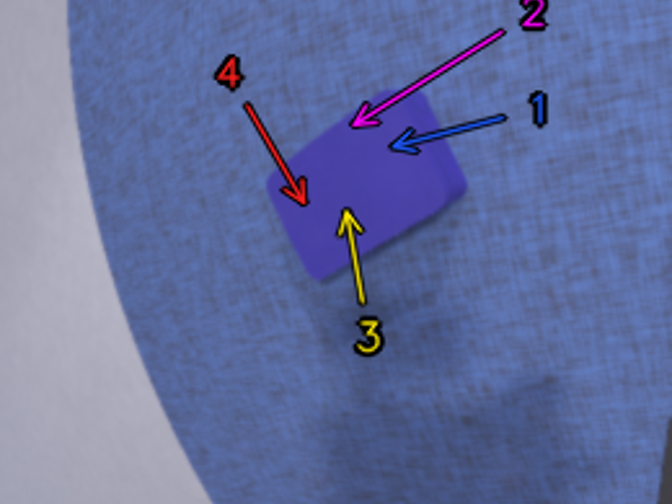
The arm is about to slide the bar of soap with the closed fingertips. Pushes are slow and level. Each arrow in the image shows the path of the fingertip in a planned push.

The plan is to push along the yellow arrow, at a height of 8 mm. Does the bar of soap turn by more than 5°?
Yes
